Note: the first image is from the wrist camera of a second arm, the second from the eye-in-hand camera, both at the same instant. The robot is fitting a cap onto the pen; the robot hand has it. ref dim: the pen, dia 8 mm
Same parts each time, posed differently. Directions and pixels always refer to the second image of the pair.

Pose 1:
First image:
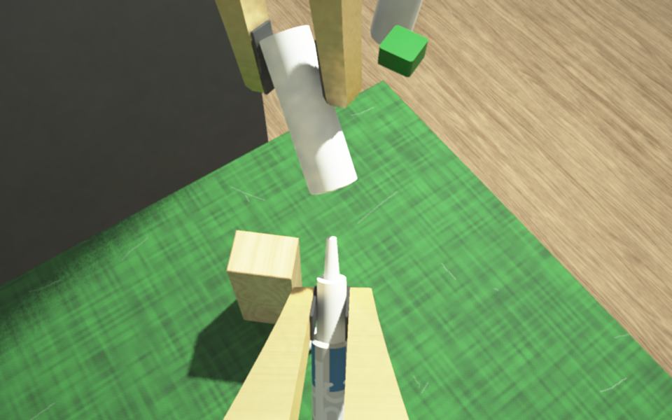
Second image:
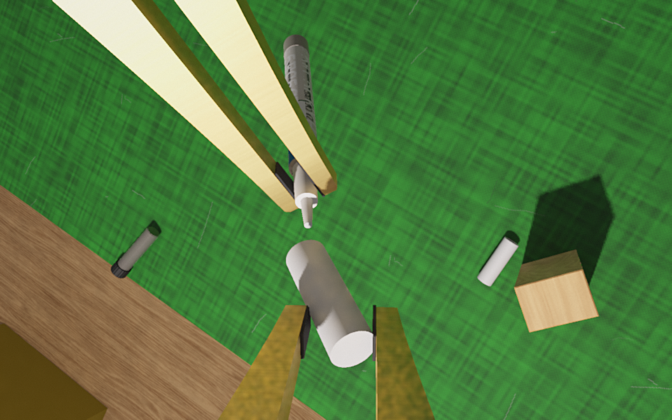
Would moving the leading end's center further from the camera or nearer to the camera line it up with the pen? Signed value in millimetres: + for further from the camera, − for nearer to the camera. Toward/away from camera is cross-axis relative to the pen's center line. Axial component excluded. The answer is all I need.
1.0
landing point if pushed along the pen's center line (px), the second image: [303, 223]

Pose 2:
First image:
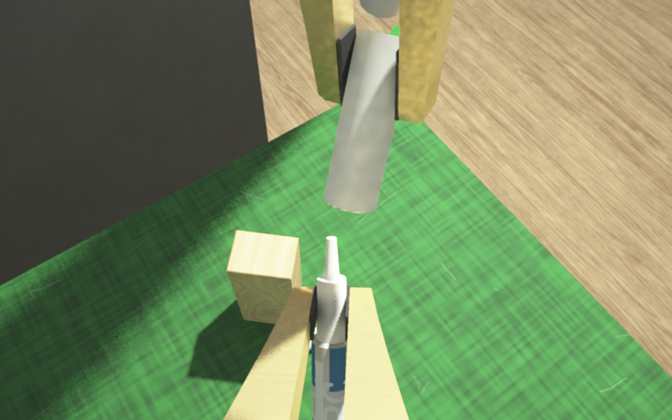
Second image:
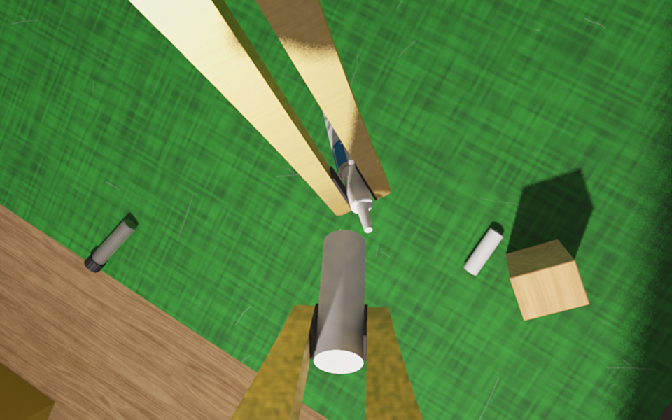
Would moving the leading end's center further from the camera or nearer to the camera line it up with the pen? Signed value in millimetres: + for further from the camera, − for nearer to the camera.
10.4
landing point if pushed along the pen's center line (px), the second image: [338, 213]

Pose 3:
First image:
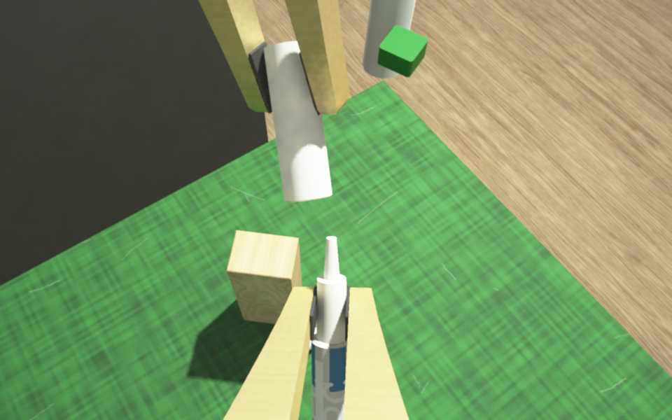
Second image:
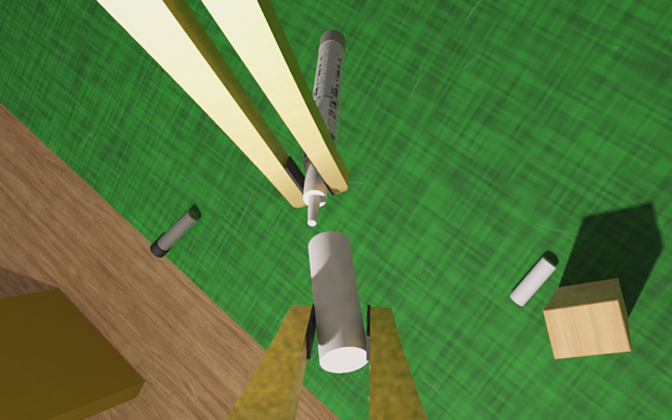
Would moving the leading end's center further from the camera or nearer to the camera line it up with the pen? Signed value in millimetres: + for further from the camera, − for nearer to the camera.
1.9
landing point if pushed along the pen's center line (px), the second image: [331, 220]

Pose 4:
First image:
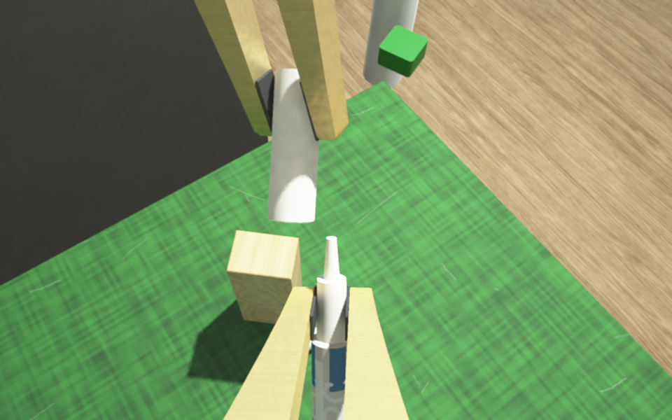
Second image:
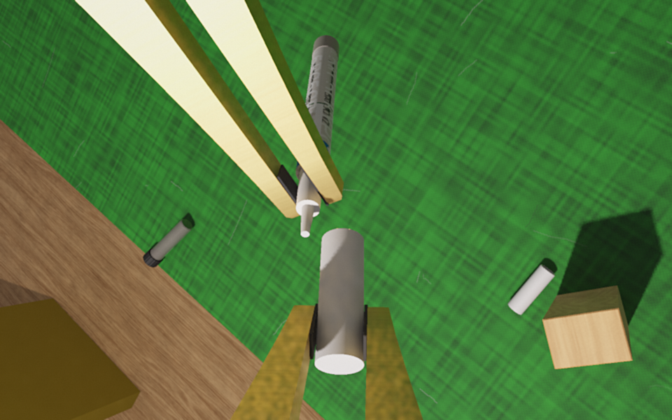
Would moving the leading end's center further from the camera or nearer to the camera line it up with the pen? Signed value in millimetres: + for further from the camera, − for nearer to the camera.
2.5
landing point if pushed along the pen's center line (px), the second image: [343, 231]

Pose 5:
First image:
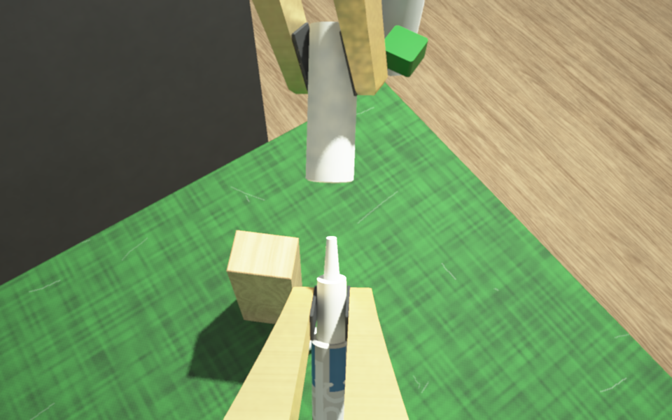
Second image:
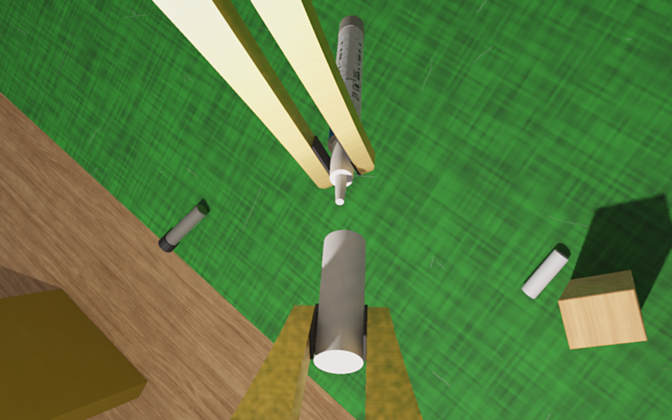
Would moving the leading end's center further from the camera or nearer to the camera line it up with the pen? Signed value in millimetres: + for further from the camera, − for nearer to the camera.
-2.6
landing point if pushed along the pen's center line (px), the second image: [346, 208]
